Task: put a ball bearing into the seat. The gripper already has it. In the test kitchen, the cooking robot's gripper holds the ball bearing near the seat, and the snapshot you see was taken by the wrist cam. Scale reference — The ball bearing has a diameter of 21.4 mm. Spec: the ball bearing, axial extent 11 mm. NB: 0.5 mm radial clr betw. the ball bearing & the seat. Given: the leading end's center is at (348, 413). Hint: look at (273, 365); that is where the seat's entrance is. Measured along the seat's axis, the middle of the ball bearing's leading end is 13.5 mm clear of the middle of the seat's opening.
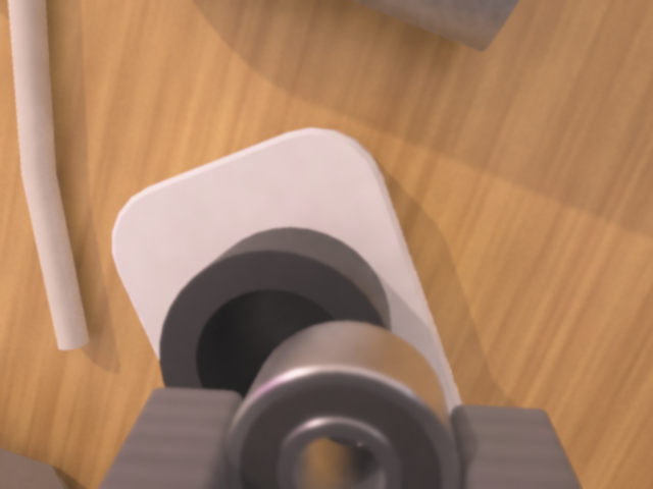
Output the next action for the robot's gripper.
Move the ball bearing 10.3 mm left and 4.3 mm away from the camera. Then slide it straight in.
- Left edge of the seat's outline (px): (197, 344)
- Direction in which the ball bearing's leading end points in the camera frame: [0.12, -0.21, 0.97]
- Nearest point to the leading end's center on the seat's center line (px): (250, 420)
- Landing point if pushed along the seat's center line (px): (353, 359)
